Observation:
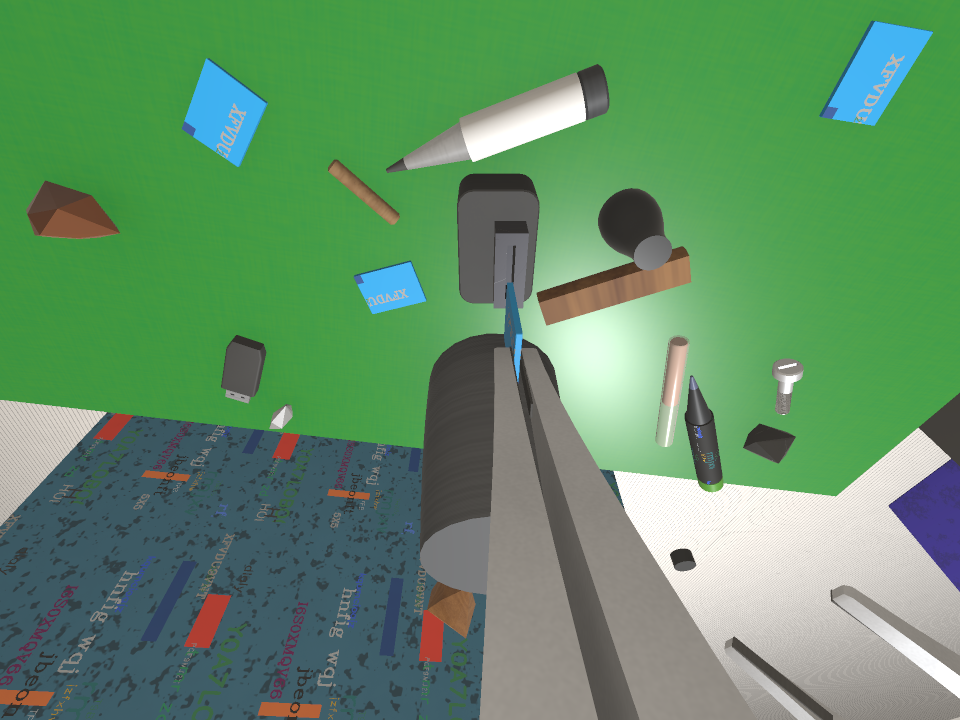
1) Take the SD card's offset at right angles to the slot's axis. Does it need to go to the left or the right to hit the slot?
right
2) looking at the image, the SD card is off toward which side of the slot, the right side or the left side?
the left side
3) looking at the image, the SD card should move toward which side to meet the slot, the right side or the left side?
the right side
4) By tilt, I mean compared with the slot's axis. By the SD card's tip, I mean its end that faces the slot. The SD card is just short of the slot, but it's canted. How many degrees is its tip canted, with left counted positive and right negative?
+2°
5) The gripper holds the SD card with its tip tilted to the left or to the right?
The tip is tilted to the left.
